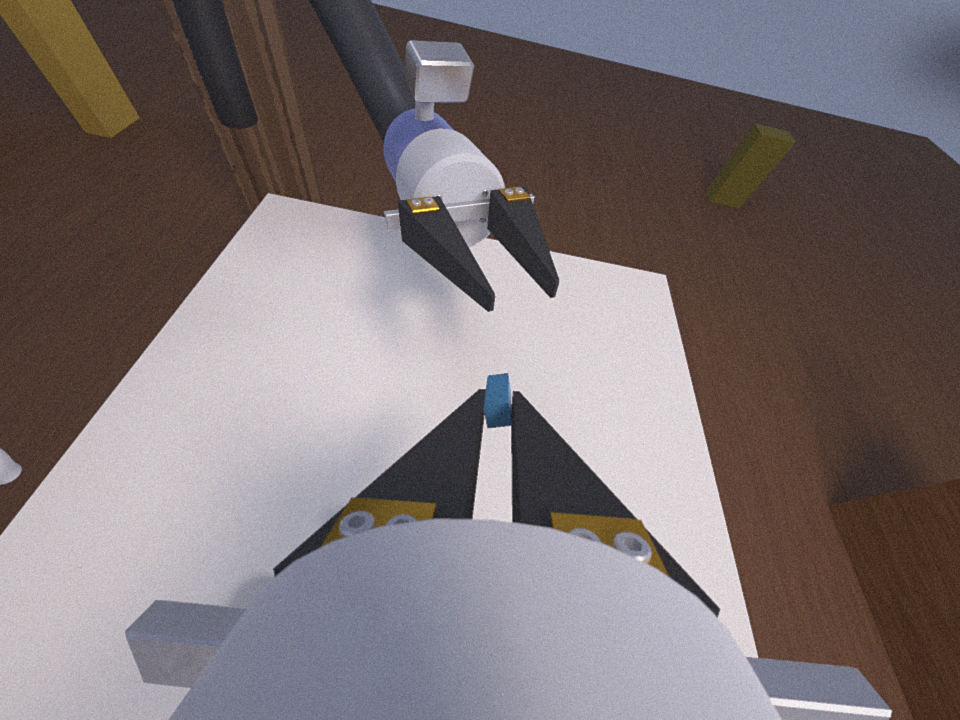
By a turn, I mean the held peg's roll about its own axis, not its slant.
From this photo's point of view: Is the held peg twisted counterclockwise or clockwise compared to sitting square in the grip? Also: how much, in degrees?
11 degrees counterclockwise

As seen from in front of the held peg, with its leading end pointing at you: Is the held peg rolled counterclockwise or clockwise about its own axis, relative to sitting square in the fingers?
clockwise

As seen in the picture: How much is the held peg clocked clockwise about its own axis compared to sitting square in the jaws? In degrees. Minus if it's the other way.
-11

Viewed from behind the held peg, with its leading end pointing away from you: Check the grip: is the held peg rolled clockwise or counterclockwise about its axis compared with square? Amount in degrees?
11 degrees counterclockwise
